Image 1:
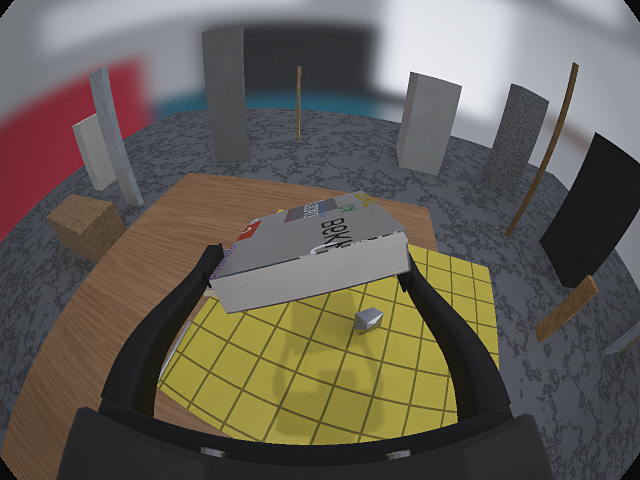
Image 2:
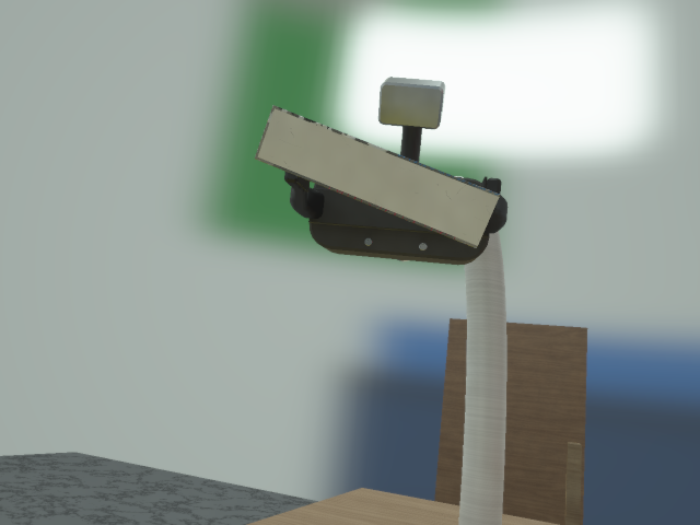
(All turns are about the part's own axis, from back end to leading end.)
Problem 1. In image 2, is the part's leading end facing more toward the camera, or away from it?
Toward

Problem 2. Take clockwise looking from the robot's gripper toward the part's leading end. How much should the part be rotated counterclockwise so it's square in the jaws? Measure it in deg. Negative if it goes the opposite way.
-17

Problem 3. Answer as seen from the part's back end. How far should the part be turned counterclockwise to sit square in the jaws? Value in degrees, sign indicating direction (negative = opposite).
-17

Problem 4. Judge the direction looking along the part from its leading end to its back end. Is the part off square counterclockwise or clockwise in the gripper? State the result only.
Clockwise
